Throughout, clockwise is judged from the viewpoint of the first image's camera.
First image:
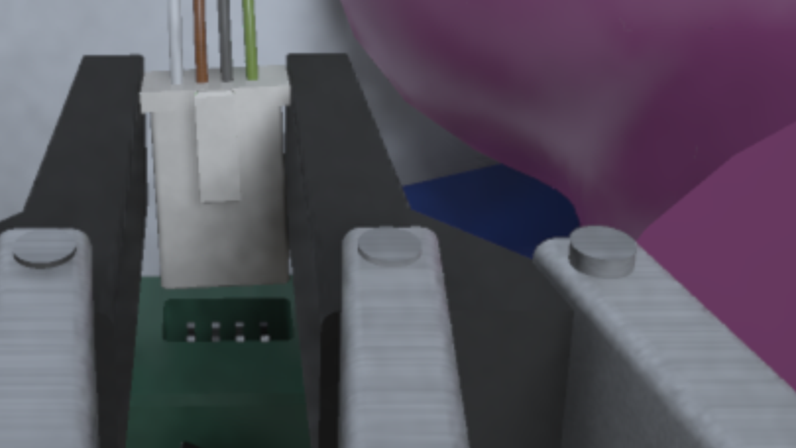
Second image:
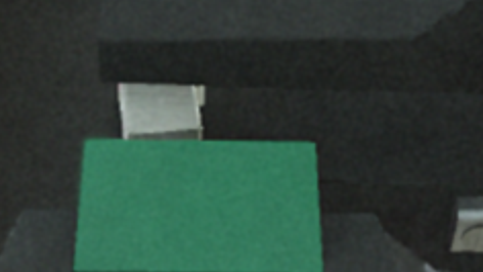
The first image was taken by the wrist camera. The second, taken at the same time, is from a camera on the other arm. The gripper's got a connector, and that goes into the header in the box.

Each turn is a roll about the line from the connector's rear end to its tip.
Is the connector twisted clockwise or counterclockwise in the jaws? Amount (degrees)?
0°

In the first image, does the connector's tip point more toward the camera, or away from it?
Away
